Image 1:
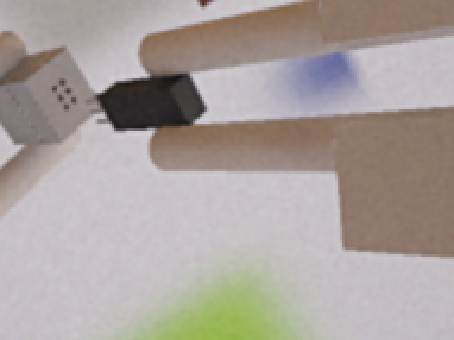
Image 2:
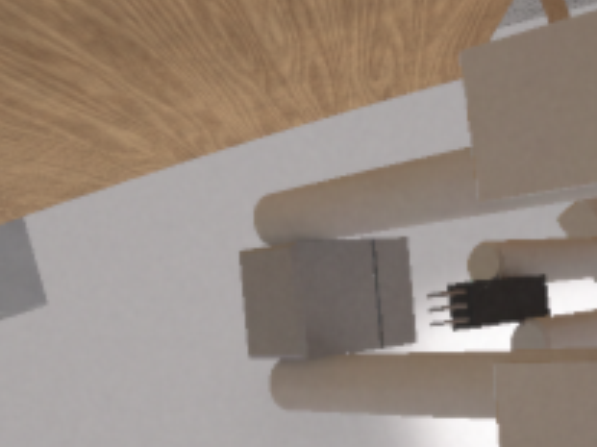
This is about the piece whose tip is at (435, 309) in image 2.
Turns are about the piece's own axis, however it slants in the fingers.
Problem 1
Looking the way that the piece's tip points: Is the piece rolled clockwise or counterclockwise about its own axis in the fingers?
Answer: counterclockwise
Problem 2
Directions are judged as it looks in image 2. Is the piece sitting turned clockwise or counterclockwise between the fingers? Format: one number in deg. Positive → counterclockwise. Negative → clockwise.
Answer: -27.7
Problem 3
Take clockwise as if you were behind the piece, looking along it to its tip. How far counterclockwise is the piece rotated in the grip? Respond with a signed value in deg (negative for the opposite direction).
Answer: 27.7
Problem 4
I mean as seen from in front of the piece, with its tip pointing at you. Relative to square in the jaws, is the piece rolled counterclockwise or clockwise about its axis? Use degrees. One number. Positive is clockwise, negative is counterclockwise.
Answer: 27.7
